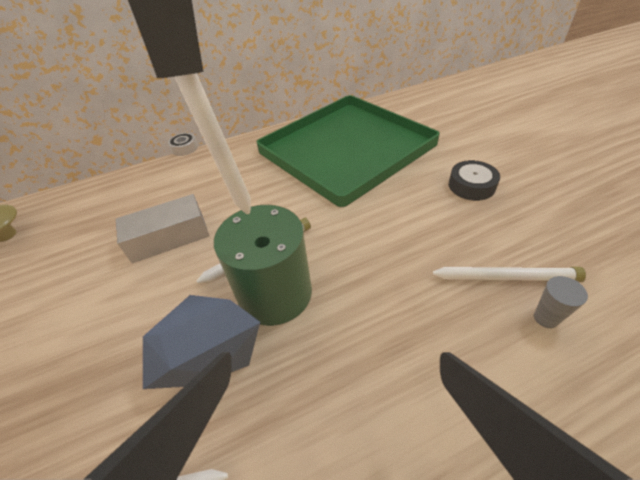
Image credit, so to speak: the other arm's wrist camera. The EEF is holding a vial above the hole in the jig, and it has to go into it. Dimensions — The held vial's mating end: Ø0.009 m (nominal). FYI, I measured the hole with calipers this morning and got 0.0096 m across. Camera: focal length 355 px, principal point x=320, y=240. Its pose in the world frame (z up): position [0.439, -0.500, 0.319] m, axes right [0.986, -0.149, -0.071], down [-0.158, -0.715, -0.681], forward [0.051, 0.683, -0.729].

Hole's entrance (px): x=262, y=241
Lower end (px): x=248, y=212
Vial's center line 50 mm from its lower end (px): x=209, y=127
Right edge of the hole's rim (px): x=269, y=239
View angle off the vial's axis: 59°
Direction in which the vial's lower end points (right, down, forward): [0.23, 0.74, 0.63]
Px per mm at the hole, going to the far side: 1.2
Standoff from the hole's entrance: 27 mm
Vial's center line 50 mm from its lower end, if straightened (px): x=223, y=130
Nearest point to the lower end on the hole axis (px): x=253, y=209
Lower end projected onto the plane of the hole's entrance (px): x=257, y=245
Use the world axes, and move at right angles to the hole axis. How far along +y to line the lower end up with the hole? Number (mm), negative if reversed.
+2
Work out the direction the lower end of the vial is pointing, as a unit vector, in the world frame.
[0.14, -0.14, -0.98]
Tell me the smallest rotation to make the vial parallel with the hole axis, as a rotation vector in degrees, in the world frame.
[8, 8, 0]
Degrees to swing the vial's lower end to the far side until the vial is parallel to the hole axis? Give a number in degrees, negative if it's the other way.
+9
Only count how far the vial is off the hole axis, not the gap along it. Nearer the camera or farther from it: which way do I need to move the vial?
Farther from it.
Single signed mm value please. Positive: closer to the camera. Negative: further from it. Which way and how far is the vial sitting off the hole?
2
